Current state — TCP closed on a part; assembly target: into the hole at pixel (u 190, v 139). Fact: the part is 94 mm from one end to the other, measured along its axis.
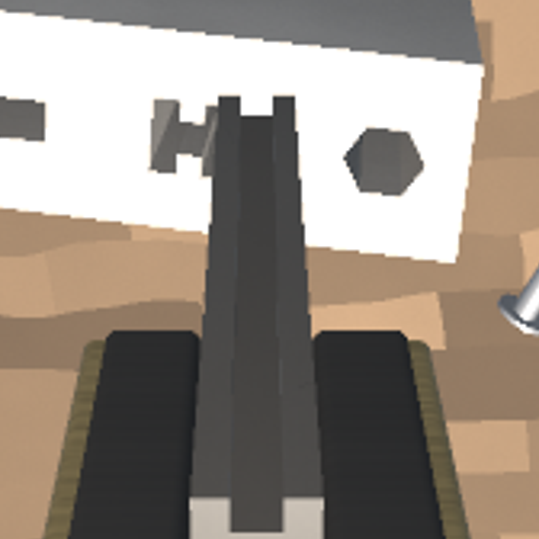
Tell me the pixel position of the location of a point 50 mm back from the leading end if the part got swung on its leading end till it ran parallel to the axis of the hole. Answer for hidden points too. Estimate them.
(218, 292)
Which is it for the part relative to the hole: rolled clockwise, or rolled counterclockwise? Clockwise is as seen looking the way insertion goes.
Counterclockwise
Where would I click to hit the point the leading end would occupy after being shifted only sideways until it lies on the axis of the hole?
(189, 142)
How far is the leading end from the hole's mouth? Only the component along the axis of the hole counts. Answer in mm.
1.4 mm
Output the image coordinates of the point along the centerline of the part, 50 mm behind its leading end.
(256, 298)
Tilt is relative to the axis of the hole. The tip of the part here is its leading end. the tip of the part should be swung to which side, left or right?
right
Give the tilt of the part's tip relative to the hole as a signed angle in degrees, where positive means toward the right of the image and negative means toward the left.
-6°
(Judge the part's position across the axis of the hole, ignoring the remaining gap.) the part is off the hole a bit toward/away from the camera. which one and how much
toward, 5.6 mm
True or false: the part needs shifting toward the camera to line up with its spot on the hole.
False
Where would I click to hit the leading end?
(256, 129)
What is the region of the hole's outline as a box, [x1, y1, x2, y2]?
[148, 98, 233, 179]
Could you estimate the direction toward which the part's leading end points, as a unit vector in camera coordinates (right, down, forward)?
[0.00, -0.30, 0.95]
